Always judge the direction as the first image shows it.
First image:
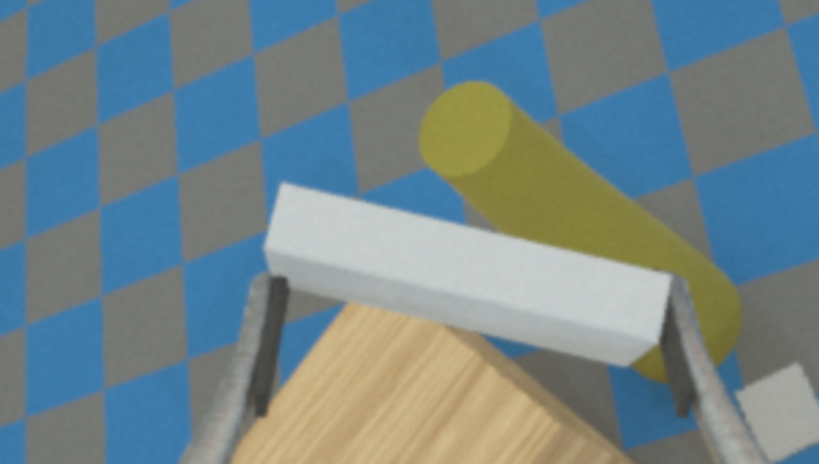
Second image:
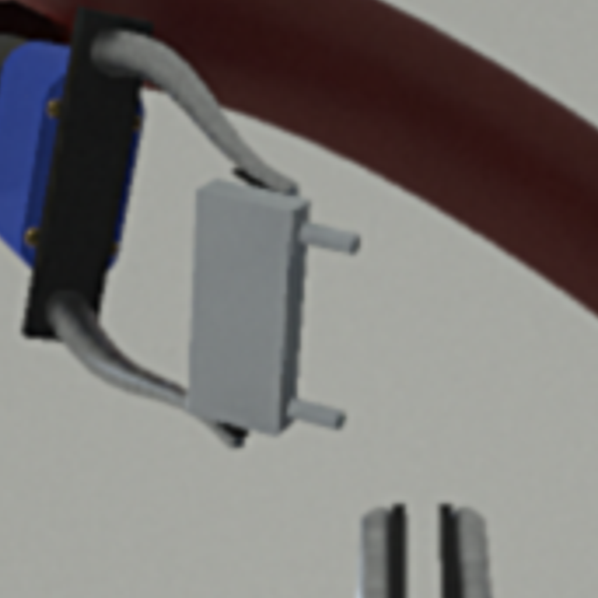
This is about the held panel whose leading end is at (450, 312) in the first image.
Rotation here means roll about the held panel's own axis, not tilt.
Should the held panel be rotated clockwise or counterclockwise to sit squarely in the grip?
Counterclockwise
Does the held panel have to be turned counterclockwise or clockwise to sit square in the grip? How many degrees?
Counterclockwise, 13°
